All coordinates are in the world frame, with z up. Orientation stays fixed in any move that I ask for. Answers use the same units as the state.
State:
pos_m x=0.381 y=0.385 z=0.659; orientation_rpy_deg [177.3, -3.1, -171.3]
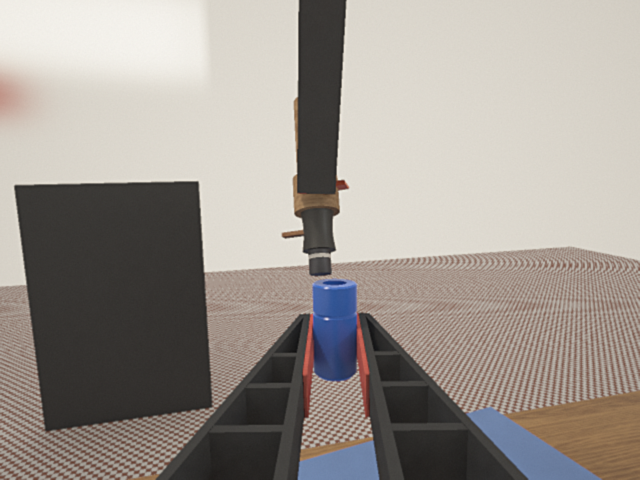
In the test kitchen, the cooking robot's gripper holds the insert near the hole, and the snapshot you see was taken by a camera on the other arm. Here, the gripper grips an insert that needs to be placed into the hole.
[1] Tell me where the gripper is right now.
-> x=0.381 y=0.385 z=0.659

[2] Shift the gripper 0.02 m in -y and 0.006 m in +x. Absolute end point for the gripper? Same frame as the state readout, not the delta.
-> x=0.387 y=0.365 z=0.659
